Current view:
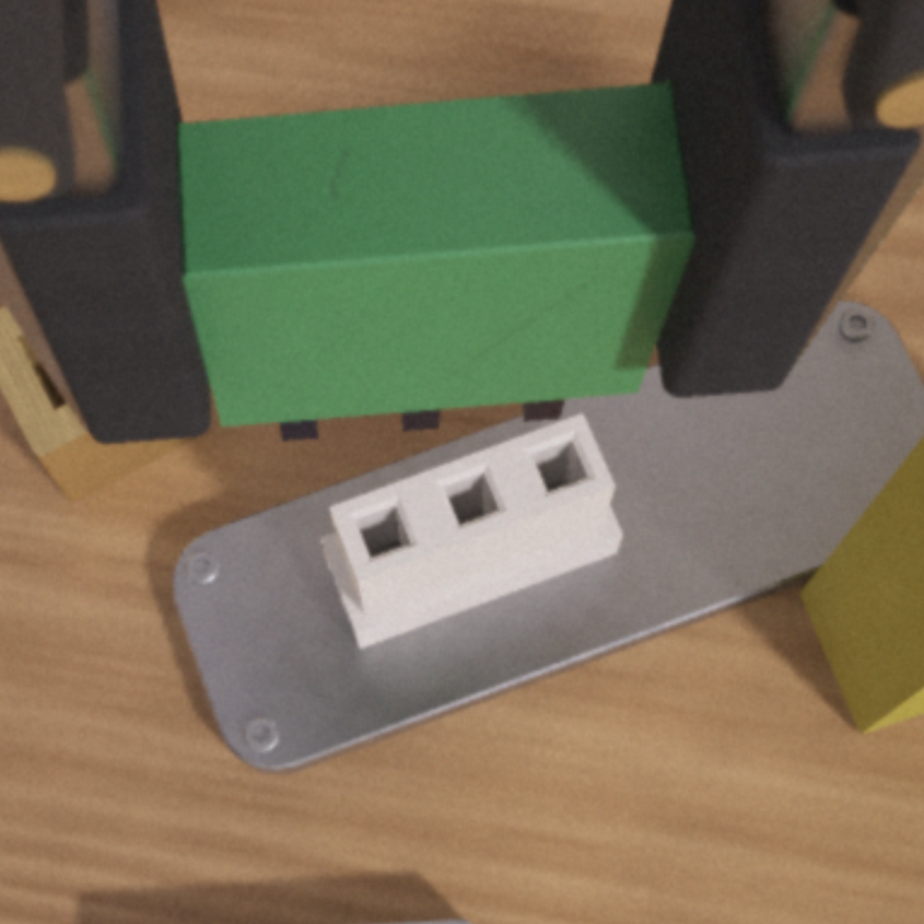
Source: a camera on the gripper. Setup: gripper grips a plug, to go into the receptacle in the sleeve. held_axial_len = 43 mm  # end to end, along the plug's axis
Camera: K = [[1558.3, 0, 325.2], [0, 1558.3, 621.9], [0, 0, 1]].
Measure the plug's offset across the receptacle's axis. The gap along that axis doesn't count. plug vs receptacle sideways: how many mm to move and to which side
6 mm, right
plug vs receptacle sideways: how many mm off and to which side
6 mm, left
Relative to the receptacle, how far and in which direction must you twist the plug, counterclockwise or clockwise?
Twist it 16° counterclockwise.
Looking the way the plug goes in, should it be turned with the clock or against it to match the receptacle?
Against it
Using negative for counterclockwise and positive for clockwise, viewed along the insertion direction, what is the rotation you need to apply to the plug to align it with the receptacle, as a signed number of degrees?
-16°
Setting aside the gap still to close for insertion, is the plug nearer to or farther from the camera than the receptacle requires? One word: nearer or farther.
nearer
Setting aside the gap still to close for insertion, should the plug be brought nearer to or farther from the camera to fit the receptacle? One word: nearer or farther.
farther
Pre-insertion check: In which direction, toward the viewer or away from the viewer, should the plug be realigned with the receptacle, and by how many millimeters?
Away from the viewer, 6 mm
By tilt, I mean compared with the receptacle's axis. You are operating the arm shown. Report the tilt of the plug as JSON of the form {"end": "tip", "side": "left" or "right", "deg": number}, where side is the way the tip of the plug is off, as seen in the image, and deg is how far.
{"end": "tip", "side": "left", "deg": 2}
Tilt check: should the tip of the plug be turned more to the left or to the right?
right
